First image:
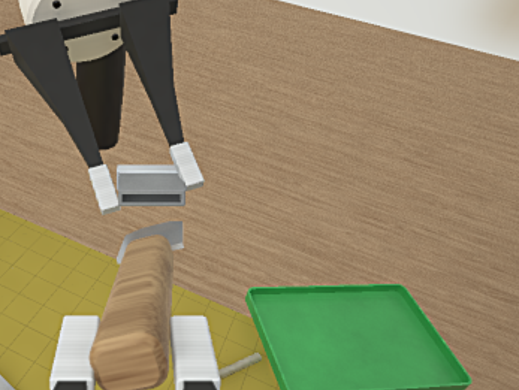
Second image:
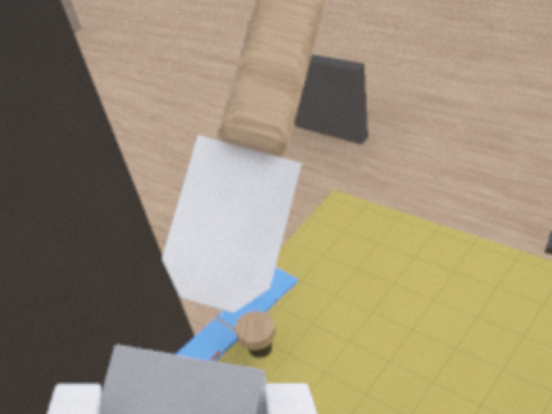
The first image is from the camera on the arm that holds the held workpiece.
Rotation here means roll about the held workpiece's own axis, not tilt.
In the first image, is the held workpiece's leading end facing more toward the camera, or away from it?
Away

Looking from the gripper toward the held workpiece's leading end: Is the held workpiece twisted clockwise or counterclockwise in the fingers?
Counterclockwise
